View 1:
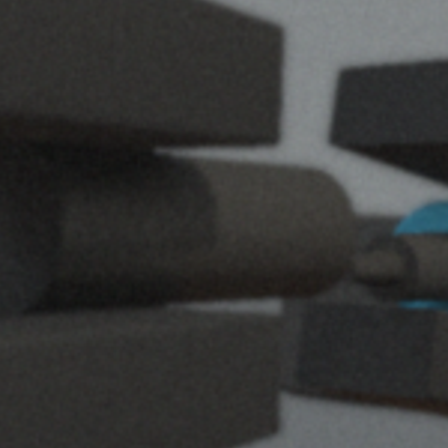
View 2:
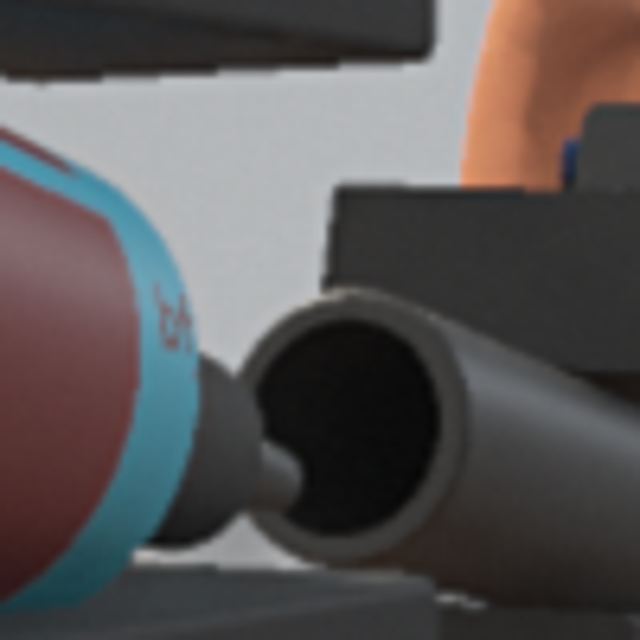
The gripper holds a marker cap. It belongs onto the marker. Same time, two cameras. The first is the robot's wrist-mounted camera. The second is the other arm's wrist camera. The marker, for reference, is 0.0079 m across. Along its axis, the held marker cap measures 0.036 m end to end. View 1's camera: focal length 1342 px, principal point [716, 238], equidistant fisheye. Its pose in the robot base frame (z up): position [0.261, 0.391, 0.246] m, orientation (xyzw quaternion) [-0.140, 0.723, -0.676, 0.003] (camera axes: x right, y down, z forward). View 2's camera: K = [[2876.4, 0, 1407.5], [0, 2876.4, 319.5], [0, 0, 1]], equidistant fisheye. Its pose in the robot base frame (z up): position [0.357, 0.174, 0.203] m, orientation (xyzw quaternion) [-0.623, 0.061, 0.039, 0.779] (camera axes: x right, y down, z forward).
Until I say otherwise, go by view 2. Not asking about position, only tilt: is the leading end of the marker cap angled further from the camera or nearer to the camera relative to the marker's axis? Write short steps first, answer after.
Leading end at [341, 427]
30 mm back along its center line: [590, 509]
If it were straight, that would be at [569, 511]
The difference has a component of 19.6 px nearer to the camera
At about 18.12 px/mm, that's 19.6 / 18.12 = 1.1 mm
Its tail end leans asin(1.1 / 30) = 2° that way, so its leading end points further from the camera
Answer: Further
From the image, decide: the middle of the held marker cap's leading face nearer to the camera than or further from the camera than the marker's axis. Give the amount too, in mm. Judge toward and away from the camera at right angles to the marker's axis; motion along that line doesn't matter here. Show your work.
Leading end at [341, 427], marker at [272, 482]
Gap along the axis ≈ 12.0 mm
Pushed straight on, it lands at [219, 381]
Its miss has a component of 81.1 px further from the camera
Scale that way ≈ 23.32 px/mm
Offset = 81.1 / 23.32 = 3.5 mm
Answer: 3.5 mm further
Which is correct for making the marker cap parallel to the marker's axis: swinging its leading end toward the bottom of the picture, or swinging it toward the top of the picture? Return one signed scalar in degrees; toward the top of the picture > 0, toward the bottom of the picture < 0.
1
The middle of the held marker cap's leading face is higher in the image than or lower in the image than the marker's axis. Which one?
Higher
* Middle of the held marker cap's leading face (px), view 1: [304, 232]
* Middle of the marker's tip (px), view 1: [347, 270]
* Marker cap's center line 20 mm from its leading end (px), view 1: [157, 229]
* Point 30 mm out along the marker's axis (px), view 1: [154, 278]
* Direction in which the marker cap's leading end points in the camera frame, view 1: [0.30, 0.01, 0.96]
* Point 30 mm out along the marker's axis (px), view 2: [534, 562]
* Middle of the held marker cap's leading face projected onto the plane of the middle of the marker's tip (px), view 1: [370, 232]
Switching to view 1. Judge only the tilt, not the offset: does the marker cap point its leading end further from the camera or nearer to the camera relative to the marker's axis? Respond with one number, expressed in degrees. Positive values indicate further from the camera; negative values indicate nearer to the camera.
-2
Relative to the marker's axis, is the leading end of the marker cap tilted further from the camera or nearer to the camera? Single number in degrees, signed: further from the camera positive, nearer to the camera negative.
-2
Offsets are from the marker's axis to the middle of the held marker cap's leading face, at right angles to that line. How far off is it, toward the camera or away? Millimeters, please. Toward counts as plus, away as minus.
+2.8 mm
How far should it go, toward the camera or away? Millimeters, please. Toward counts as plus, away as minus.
-2.8 mm
